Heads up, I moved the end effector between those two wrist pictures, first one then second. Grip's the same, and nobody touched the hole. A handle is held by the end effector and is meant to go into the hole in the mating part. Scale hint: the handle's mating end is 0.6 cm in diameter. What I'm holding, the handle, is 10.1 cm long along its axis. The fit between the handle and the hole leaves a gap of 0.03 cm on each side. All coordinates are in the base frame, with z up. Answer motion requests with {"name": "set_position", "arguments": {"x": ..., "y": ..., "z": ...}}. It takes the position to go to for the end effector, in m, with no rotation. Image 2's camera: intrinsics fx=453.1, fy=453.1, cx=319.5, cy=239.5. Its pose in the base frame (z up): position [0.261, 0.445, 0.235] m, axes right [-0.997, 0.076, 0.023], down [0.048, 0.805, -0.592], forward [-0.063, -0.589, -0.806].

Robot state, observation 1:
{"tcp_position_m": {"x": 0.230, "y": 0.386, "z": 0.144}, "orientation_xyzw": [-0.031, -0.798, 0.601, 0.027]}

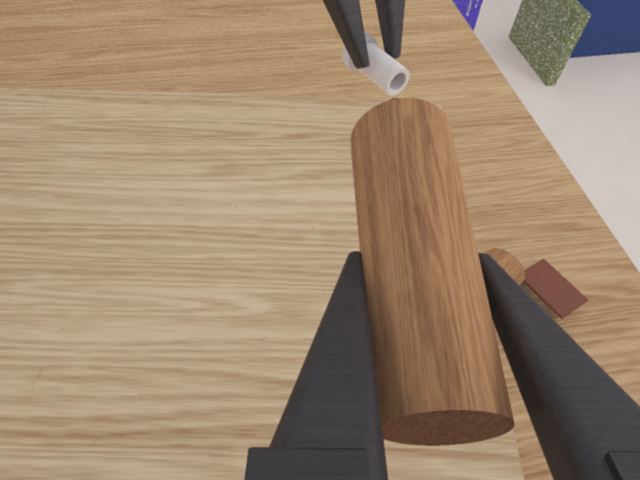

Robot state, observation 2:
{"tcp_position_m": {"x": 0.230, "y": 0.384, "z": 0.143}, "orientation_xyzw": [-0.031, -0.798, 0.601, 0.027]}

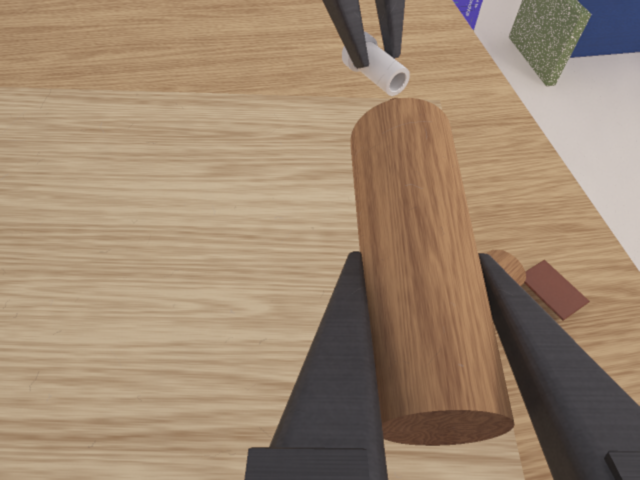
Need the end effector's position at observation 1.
{"x": 0.230, "y": 0.386, "z": 0.144}
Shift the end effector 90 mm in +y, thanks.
{"name": "set_position", "arguments": {"x": 0.230, "y": 0.474, "z": 0.143}}
